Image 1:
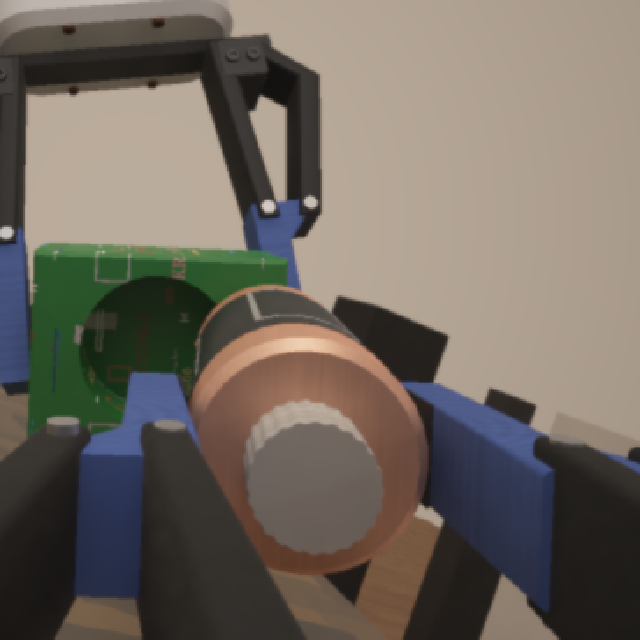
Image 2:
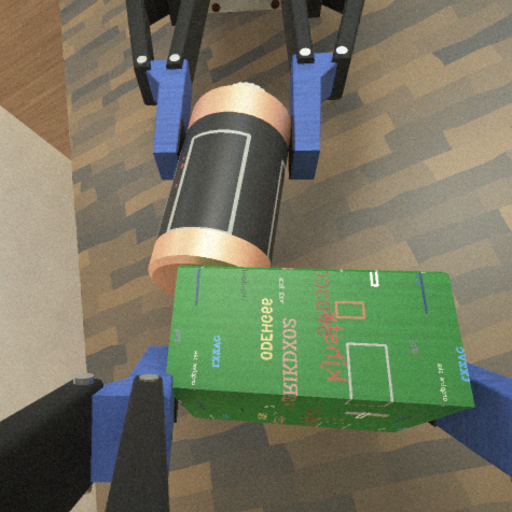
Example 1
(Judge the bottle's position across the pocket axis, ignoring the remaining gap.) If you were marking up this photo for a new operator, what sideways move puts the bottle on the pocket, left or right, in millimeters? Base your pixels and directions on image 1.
Left, 32.7 mm

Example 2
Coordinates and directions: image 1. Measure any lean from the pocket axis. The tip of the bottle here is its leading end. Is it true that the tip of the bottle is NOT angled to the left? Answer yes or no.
yes

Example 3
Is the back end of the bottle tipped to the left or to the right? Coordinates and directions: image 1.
left

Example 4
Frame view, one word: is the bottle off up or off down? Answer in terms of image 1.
down
